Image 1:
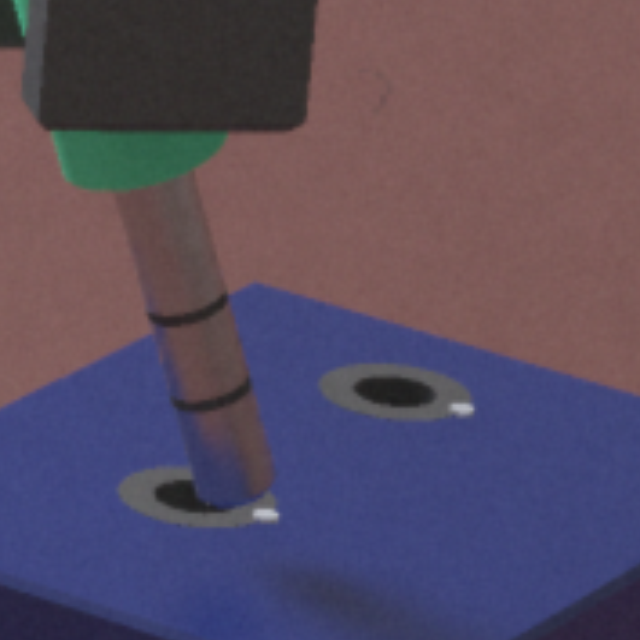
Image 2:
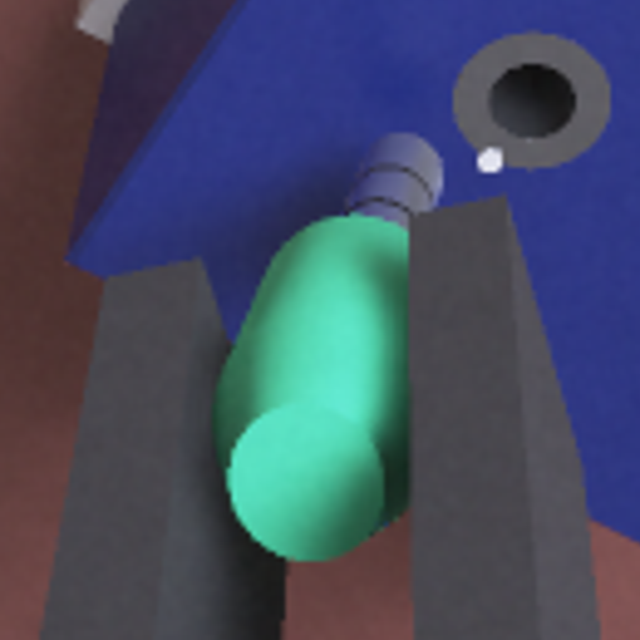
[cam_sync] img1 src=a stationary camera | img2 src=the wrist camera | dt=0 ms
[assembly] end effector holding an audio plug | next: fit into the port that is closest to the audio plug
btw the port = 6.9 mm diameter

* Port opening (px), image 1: (197, 497)
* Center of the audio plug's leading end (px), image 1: (239, 493)
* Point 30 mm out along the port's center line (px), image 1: (230, 137)
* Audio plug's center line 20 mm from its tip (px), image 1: (176, 266)
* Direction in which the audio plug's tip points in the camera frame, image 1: [0.28, 0.88, 0.37]
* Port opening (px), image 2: (532, 101)
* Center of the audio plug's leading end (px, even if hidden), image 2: (402, 169)
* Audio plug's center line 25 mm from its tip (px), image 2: (366, 287)
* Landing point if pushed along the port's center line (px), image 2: (402, 132)
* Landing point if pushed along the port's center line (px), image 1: (234, 550)

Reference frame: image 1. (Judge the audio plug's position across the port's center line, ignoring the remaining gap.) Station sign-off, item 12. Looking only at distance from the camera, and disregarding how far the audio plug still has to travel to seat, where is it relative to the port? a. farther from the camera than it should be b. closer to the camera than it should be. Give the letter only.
b

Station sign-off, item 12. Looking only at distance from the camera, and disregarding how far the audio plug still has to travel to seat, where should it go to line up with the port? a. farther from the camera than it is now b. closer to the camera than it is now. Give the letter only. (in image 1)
a

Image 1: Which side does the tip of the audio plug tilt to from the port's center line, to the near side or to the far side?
Far side

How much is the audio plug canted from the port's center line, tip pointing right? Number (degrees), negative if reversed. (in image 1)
+18.5

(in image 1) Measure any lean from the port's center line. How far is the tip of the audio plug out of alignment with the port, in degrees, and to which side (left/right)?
18.5 degrees, right

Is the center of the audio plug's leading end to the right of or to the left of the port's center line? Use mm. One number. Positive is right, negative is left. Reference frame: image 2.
-10.3

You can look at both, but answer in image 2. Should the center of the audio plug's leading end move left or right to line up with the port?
Right
